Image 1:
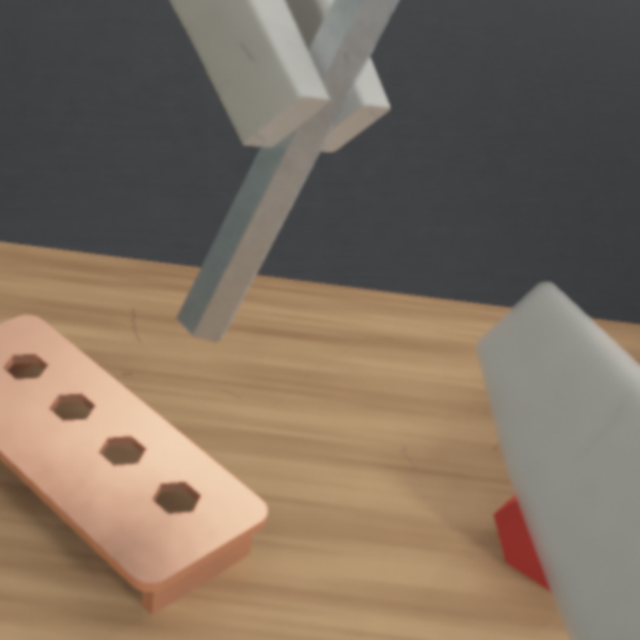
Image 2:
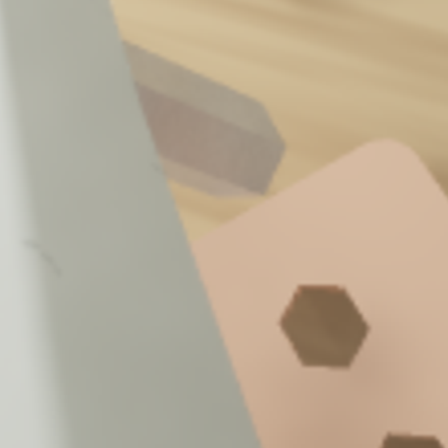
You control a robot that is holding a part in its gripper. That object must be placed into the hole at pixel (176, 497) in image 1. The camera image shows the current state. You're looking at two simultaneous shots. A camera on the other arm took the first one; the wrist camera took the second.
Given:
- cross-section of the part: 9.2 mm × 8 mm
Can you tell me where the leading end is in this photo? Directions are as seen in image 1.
(199, 328)

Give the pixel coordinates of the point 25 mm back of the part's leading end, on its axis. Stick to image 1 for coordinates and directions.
(265, 199)

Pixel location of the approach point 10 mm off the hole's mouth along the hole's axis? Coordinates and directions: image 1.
(180, 458)

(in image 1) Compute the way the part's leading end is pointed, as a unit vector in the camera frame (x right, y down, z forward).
[-0.41, 0.80, 0.44]

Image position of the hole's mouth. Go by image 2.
(323, 325)

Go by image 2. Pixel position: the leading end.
(243, 151)

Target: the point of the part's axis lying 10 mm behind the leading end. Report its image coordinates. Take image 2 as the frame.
(178, 124)

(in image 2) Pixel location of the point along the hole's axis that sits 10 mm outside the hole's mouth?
(308, 306)

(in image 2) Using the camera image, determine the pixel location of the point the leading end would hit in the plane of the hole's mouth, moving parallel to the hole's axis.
(322, 268)

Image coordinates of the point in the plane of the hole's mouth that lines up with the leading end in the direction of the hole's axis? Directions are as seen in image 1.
(181, 520)

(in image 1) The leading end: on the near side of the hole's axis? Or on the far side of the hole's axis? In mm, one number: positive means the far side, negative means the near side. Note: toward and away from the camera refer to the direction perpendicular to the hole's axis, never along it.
-5.8

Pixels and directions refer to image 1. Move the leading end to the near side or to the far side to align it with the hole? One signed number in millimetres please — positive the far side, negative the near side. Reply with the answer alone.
5.8

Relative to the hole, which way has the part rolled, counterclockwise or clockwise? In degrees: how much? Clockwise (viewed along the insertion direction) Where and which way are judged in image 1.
2 degrees clockwise

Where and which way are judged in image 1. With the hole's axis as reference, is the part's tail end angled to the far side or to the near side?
Far side

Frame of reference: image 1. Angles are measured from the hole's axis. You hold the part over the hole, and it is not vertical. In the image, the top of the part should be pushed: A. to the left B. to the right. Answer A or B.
A
